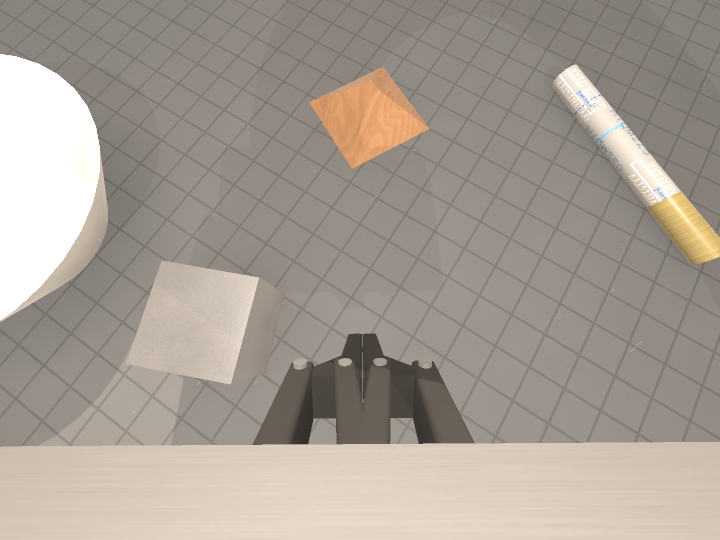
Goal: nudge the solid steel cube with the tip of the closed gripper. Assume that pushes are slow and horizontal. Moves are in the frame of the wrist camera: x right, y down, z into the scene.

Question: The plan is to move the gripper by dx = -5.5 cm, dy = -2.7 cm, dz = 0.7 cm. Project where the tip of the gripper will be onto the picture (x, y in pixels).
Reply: [244, 288]

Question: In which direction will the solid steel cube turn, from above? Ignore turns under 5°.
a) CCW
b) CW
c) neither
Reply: a
